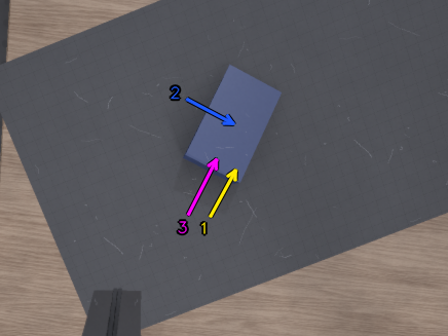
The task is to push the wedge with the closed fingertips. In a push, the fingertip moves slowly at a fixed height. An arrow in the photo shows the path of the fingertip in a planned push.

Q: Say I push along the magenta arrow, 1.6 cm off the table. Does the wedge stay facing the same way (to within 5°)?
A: Yes.
